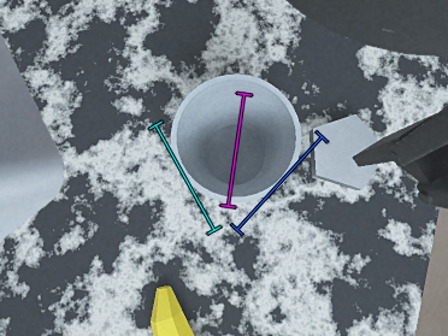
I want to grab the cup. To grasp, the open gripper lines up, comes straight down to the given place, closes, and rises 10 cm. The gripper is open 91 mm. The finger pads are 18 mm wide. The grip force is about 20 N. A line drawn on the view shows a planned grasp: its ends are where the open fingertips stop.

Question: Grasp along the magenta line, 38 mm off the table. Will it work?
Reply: Yes.
